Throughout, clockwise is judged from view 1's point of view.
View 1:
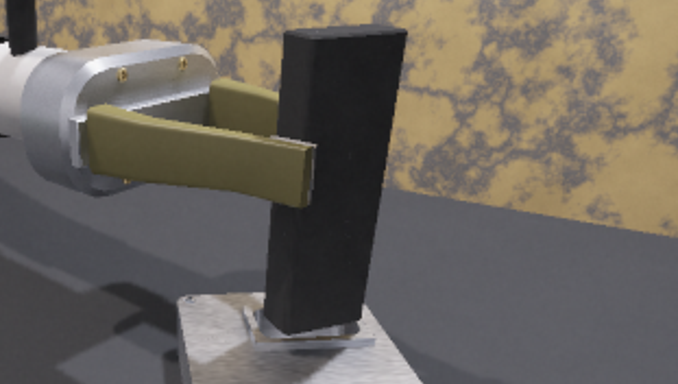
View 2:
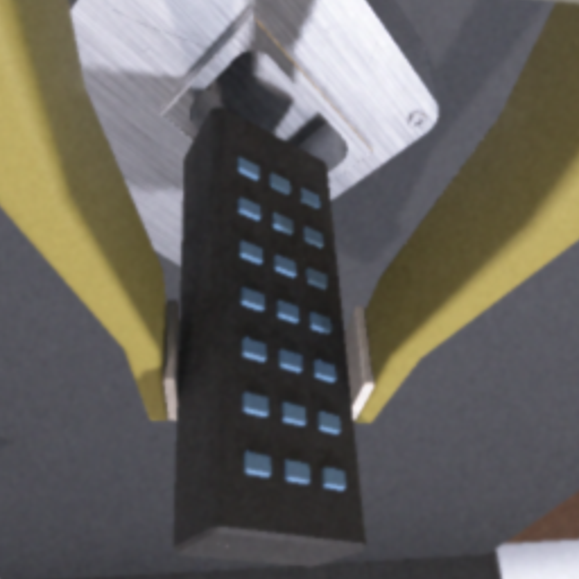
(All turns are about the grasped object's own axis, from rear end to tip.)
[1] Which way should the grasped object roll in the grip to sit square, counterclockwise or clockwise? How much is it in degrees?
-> counterclockwise, 25.6 degrees

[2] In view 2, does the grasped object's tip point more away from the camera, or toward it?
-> away

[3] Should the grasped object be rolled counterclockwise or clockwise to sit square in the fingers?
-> counterclockwise
